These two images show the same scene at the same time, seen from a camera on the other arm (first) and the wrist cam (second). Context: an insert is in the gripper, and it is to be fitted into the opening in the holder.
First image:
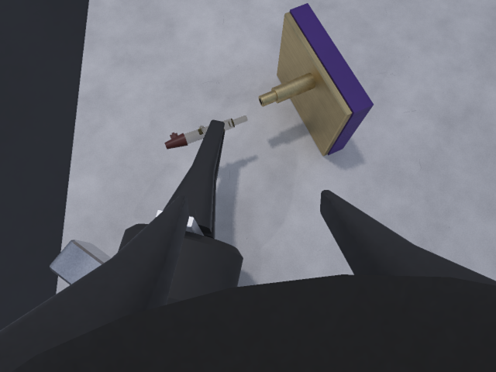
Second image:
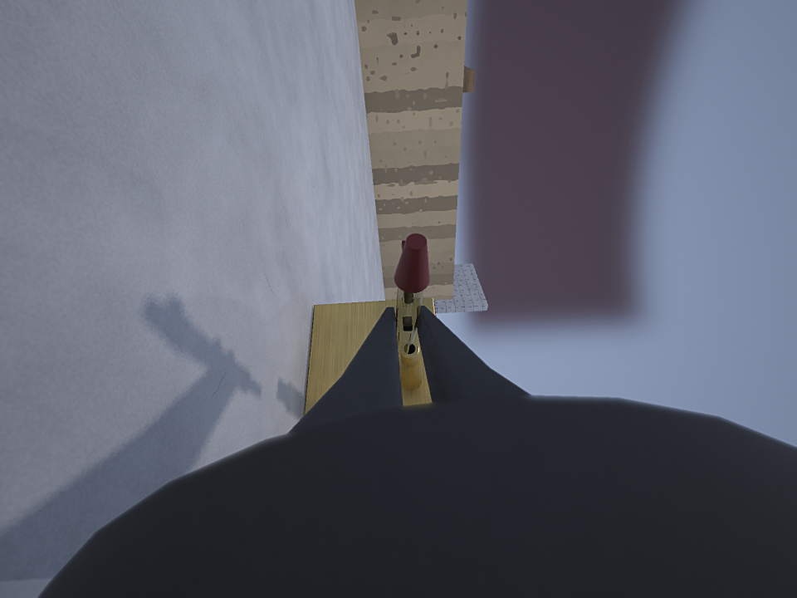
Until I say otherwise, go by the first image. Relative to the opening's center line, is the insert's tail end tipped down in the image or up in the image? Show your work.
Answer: Tip at [246, 118]
50 mm back along its center line: [188, 138]
If it were straight, that would be at [189, 141]
The difference has a component of 3.9 px up in the image
At about 1.28 px/mm, that's 3.9 / 1.28 = 3.0 mm
Its tail end leans asin(3.0 / 50) = 3° that way, so its tip points down in the image
Answer: up
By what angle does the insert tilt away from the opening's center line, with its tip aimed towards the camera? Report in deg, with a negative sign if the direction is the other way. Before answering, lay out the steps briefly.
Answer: If it were straight, the insert would be seen about 79° from end-on
It's seen about 75° from end-on
Its tail end leans 79 - 75 = 4° towards the camera, so its tip points away from the camera
Answer: -4
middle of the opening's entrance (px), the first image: [260, 101]
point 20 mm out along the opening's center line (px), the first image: [238, 110]
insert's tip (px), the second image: [402, 350]
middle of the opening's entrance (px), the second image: [409, 348]
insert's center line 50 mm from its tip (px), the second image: [411, 283]
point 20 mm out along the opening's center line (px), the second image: [408, 330]
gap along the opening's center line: 16.1 mm
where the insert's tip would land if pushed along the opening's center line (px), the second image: [403, 363]
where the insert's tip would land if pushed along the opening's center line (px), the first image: [264, 110]
